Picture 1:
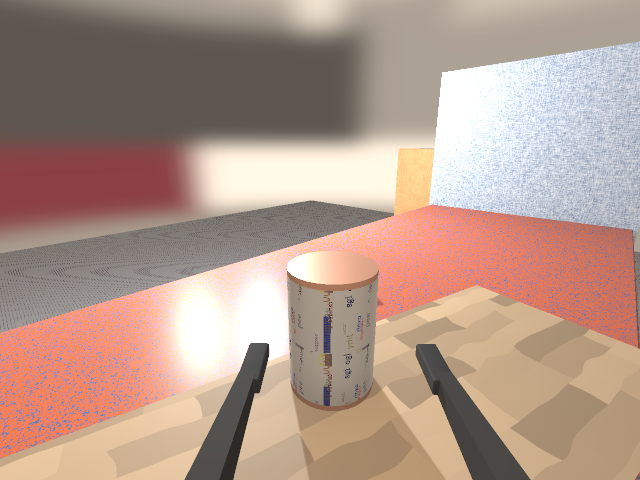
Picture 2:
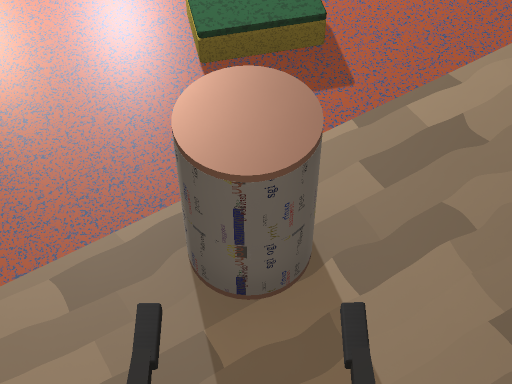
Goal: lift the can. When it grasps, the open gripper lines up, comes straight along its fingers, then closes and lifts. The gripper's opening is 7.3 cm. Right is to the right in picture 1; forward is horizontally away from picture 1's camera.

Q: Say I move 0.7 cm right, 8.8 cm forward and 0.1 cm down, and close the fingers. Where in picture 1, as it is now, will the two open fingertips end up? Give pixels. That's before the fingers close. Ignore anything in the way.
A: (296, 279) and (391, 279)

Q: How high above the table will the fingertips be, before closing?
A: 10.4 cm

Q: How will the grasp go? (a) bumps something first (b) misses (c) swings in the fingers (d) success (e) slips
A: a

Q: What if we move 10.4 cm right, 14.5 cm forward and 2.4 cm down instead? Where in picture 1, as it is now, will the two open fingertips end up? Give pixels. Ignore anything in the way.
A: (401, 277) and (477, 277)

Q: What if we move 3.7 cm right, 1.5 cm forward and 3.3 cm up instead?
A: (342, 275) and (483, 275)

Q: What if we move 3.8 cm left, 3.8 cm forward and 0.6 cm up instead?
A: (217, 302) and (336, 302)

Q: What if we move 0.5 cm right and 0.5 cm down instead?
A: (279, 357) and (423, 358)
